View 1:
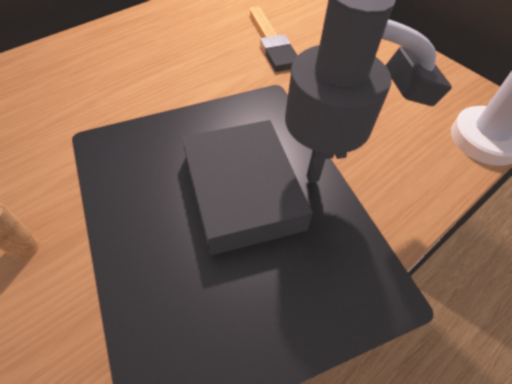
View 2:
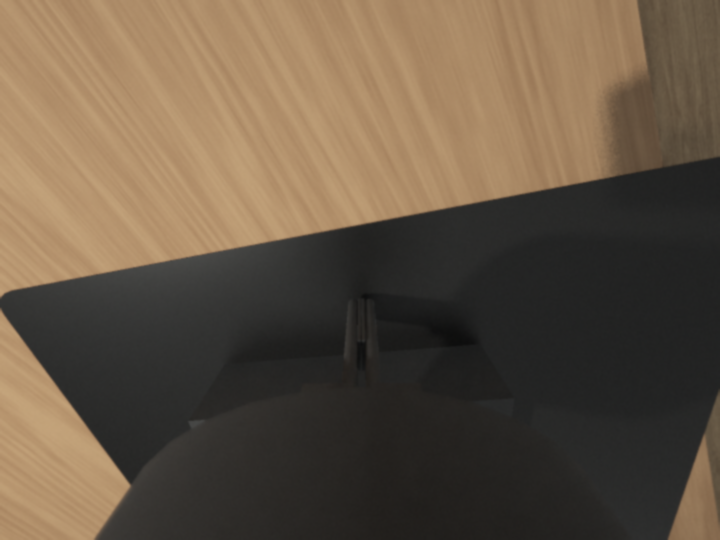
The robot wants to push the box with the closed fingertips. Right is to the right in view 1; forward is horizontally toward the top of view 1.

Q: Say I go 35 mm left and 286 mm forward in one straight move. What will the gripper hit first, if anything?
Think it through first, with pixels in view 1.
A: Path of the gripper's tip: [312, 178] to [275, 37]
Height above the table: 7 mm to 7 mm
After 204 mm, a finger hits the paintbrush at [280, 64].
Answer: The paintbrush
